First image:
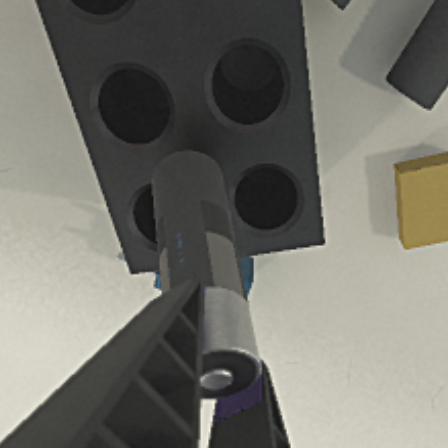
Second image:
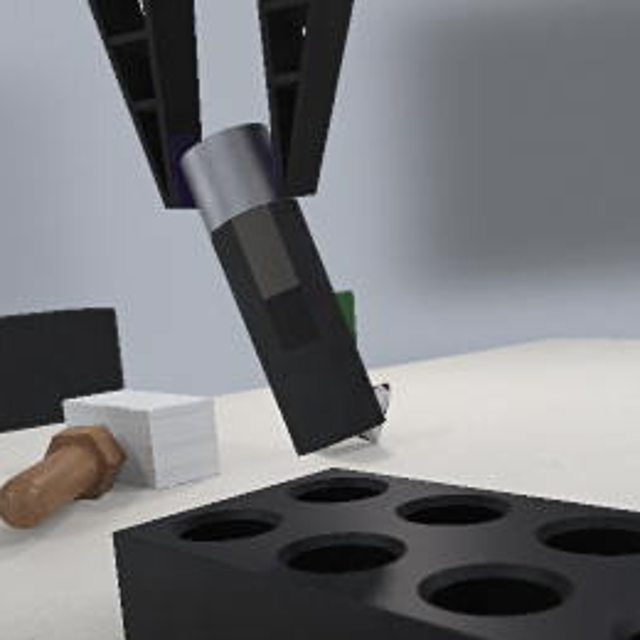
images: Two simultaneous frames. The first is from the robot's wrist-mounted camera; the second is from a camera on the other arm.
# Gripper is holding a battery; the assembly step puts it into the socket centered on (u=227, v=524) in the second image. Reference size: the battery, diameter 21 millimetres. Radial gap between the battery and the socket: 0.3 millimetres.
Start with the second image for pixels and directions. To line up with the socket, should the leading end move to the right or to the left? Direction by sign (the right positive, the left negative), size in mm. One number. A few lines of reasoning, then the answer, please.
Leading end at [342, 439], socket at [227, 524]
Gap along the axis ≈ 16.7 mm
Pushed straight in, it lands at [347, 512]
Its miss has a component of 121.2 px to the right
Scale that way ≈ 4.47 px/mm
Offset = 121.2 / 4.47 = 27.1 mm
=> -27.1
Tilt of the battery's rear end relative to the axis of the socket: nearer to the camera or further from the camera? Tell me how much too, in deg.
further, 10°
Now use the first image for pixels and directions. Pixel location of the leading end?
[187, 181]
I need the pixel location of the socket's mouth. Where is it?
[266, 202]
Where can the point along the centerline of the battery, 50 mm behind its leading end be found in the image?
[206, 309]
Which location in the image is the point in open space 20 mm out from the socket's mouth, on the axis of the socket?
[267, 227]
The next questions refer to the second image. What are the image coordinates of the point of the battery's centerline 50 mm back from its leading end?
[257, 229]
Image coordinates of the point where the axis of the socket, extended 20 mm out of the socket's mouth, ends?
[218, 436]
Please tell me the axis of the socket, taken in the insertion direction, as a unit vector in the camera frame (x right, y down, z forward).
[0.08, 0.98, 0.19]
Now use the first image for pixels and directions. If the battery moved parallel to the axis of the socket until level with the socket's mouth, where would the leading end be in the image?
[192, 162]
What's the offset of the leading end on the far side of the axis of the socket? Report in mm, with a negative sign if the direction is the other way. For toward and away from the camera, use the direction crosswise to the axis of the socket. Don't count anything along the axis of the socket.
-10.0
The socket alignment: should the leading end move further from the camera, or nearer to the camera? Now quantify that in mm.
further, 10.0 mm
